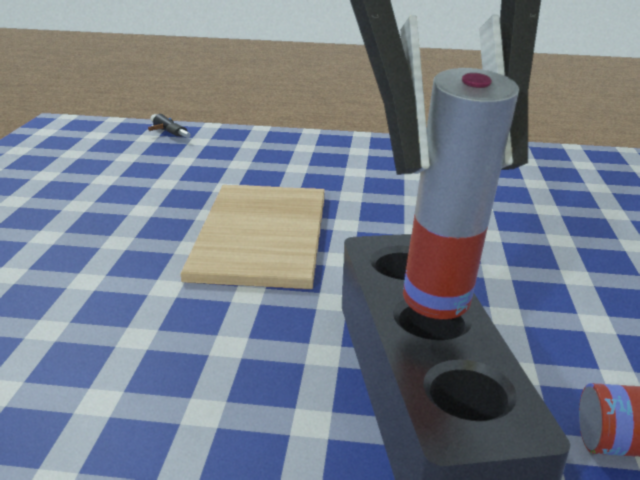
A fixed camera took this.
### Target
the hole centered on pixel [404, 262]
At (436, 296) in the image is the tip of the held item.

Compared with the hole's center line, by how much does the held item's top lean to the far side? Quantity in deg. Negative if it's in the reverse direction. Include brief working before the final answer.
Tip at (436, 296)
50 mm back along its center line: (463, 153)
If it were straight, that would be at (456, 144)
The difference has a component of 7.8 px to the near side
At about 1.27 px/mm, that's 7.8 / 1.27 = 6.1 mm
Its top leans asin(6.1 / 50) = 7° that way, so its tip points to the far side
Final answer: -7
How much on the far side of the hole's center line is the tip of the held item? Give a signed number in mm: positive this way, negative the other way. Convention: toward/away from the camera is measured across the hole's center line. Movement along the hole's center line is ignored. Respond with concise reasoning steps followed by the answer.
Tip at (436, 296), hole at (404, 262)
Gap along the axis ≈ 10.4 mm
Pushed straight in, it lands at (433, 324)
Its miss has a component of 58.0 px to the near side
Scale that way ≈ 1.55 px/mm
Offset = 58.0 / 1.55 = 37.4 mm
Final answer: -37.4
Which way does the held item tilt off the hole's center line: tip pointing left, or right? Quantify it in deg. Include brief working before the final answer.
Tip at (436, 296)
50 mm back along its center line: (463, 153)
If it were straight, that would be at (456, 144)
The difference has a component of 7.3 px right
At about 3.76 px/mm, that's 7.3 / 3.76 = 1.9 mm
Its top leans asin(1.9 / 50) = 2° that way, so its tip points left
Final answer: 2 degrees left
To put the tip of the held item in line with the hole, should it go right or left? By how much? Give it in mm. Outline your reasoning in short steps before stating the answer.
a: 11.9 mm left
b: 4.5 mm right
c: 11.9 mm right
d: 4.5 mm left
Tip at (436, 296), hole at (404, 262)
Gap along the axis ≈ 10.4 mm
Pushed straight in, it lands at (433, 324)
Its miss has a component of 35.2 px right
Scale that way ≈ 2.95 px/mm
Offset = 35.2 / 2.95 = 11.9 mm
Final answer: a
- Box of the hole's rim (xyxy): [375, 248, 433, 277]
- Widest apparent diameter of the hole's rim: 58 px
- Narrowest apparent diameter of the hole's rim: 29 px
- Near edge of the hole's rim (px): (402, 277)
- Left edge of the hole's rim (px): (375, 258)
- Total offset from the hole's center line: 39.3 mm
